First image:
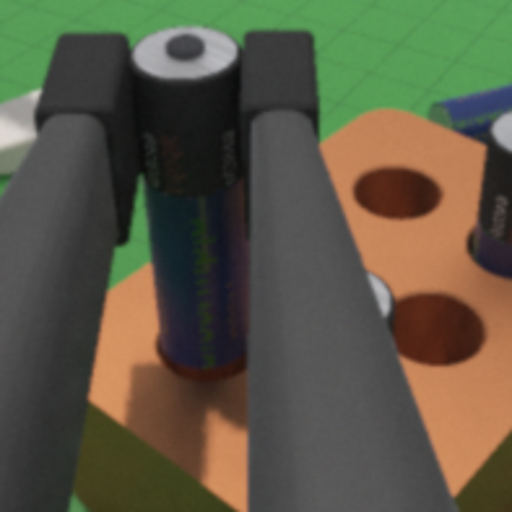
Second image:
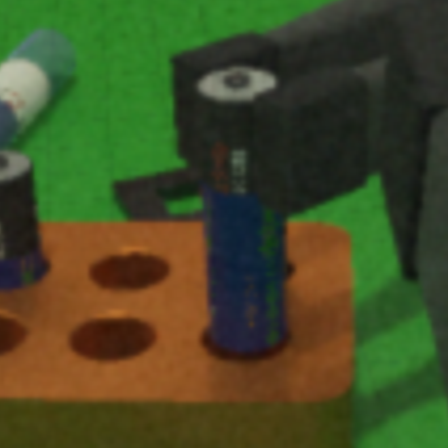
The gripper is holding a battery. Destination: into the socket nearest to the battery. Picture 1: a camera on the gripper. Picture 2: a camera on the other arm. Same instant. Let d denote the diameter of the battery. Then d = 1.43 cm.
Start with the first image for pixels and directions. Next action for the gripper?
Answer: It's lined up and straight, so slide it straight in.
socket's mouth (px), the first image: x=210, y=340
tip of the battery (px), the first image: x=206, y=335
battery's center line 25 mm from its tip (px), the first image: x=197, y=208
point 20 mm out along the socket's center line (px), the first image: x=203, y=242
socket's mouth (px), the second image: x=245, y=337
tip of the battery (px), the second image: x=247, y=331
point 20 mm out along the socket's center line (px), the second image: x=241, y=244
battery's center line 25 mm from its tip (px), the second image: x=243, y=213
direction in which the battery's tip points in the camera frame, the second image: [0.05, 0.88, 0.47]
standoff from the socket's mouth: 1.4 mm
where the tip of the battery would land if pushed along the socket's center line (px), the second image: x=248, y=337
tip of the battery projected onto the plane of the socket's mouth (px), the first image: x=207, y=342
